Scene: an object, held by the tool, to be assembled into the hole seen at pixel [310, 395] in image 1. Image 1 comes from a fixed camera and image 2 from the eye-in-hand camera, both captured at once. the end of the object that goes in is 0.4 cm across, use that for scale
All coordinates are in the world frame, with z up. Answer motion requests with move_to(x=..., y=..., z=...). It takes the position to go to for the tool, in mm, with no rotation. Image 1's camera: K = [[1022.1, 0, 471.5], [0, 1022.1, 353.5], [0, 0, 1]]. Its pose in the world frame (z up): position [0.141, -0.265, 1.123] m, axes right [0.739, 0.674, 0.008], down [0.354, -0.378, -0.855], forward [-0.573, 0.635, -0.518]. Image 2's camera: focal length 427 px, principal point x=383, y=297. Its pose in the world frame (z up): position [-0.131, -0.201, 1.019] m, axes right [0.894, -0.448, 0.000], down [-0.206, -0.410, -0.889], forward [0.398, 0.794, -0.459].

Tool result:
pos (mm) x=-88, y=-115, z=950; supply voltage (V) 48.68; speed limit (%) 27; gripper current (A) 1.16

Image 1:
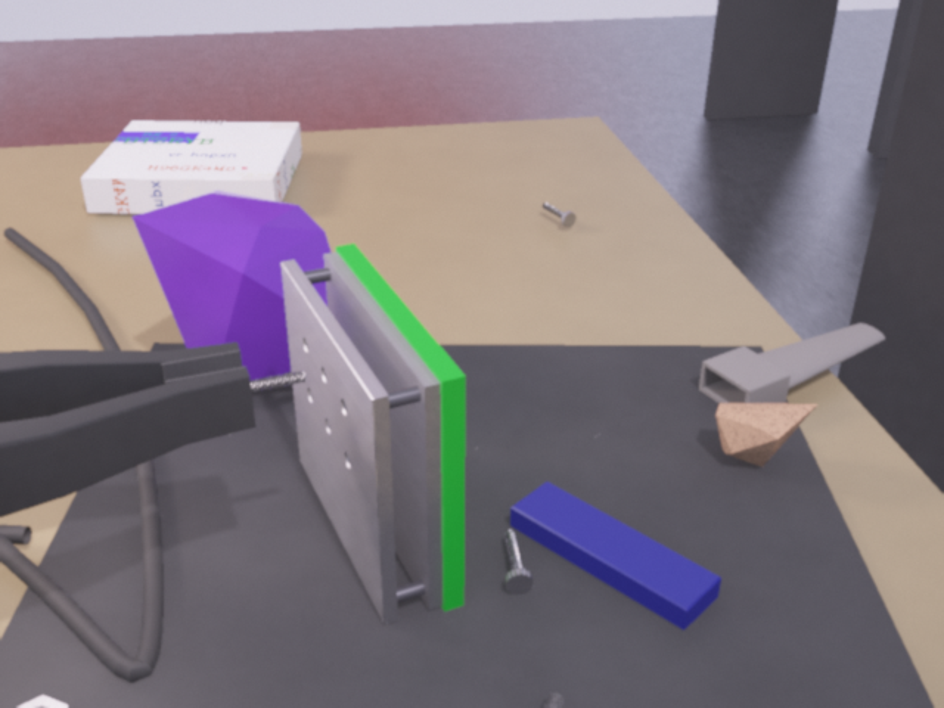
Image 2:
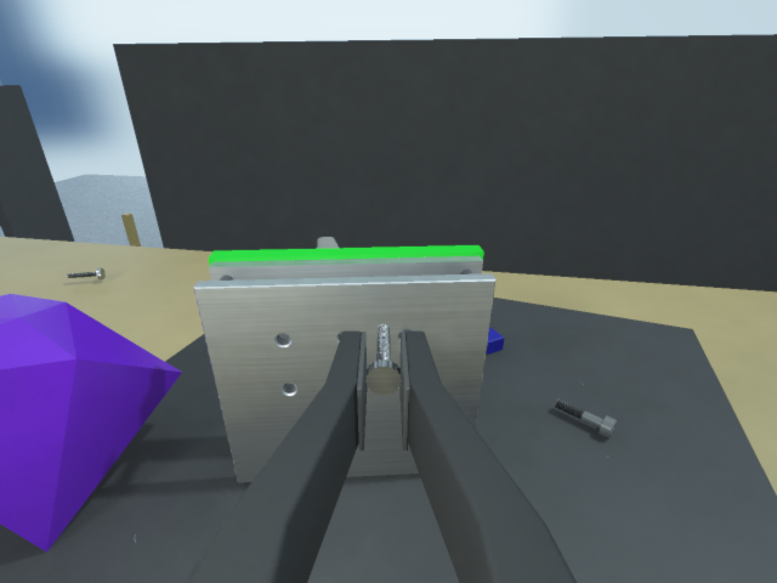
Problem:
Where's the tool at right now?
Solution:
x=-88, y=-115, z=950
